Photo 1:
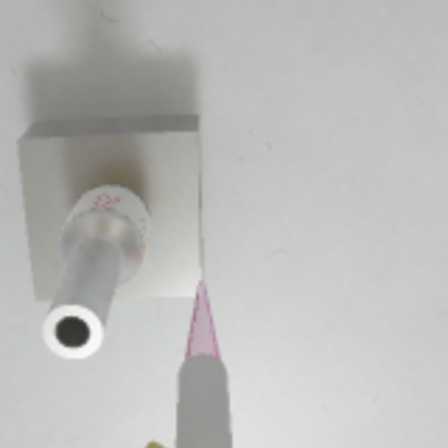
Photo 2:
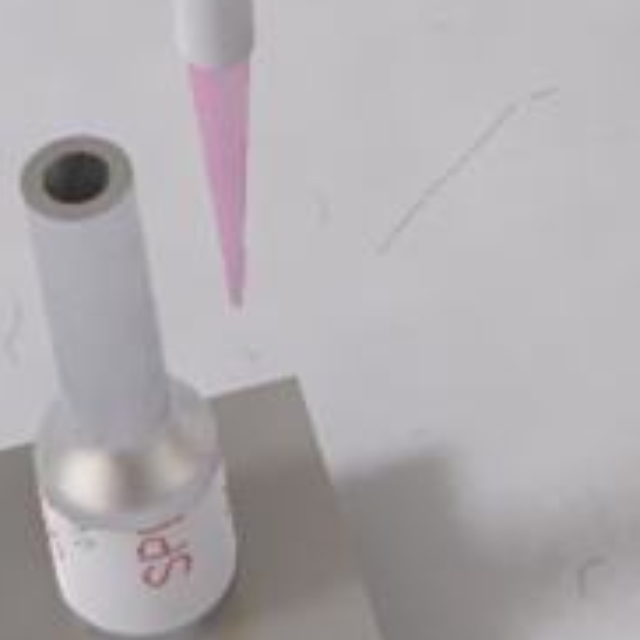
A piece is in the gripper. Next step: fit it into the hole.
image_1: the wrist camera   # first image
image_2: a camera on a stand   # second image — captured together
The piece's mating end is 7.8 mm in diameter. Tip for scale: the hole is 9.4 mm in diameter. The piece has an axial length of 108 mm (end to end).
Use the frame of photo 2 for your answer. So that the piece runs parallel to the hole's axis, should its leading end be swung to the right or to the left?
right
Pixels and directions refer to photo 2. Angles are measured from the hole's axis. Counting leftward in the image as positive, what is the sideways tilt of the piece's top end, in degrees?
-2°
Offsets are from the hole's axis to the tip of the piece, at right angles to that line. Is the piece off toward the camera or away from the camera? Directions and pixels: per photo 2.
toward the camera
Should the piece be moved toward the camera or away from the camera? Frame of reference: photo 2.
away from the camera
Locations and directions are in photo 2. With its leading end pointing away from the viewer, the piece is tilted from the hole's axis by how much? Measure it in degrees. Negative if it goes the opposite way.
1
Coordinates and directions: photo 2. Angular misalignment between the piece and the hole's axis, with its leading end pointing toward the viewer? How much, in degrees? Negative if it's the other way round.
-1
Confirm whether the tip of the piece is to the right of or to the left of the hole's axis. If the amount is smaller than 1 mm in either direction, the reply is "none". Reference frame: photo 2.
right
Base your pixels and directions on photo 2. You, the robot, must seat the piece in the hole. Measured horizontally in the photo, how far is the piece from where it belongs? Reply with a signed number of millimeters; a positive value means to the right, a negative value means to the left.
+18 mm
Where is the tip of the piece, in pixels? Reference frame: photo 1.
(201, 283)
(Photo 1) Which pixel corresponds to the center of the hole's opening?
(72, 332)
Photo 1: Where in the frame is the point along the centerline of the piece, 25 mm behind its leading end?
(202, 324)
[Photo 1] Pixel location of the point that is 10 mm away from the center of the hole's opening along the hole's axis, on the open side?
(66, 350)
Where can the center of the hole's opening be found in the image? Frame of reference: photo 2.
(76, 177)
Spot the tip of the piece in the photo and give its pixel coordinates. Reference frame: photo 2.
(237, 302)
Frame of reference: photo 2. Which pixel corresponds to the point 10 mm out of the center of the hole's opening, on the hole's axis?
(67, 127)
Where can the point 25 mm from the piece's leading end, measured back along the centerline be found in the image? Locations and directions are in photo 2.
(227, 174)
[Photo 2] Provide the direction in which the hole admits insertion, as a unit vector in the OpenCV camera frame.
[0.06, 0.72, 0.70]
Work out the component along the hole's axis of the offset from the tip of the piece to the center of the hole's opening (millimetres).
6 mm
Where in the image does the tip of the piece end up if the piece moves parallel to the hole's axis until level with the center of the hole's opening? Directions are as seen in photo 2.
(241, 333)
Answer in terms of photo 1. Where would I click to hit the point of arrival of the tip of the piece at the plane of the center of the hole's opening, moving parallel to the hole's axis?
(202, 273)
